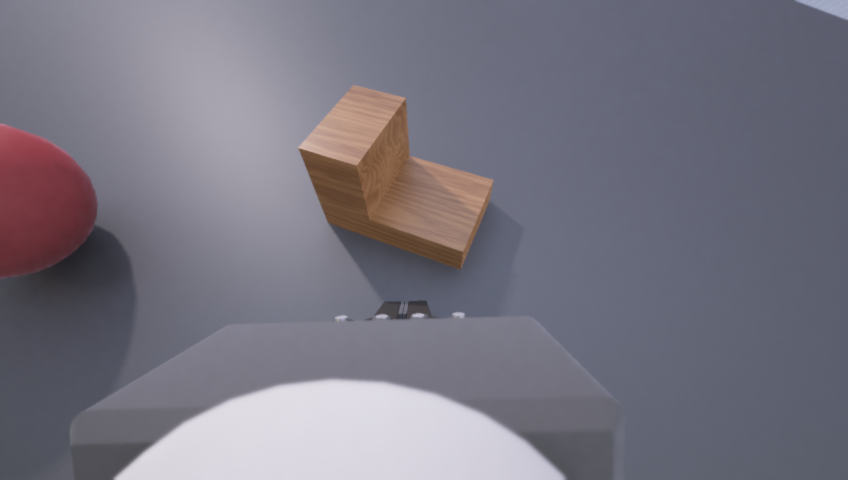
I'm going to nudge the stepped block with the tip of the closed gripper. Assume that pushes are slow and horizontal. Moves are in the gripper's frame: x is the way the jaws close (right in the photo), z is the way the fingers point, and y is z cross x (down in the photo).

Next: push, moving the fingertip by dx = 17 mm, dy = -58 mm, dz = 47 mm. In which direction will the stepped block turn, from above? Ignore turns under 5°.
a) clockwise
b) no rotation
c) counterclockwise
c

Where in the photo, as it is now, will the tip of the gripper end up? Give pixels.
(434, 191)

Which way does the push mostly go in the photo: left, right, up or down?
up

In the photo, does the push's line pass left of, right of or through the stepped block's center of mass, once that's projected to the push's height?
Right of it

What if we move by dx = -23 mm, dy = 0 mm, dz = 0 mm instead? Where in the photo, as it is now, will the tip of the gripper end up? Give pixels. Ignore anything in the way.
(356, 314)
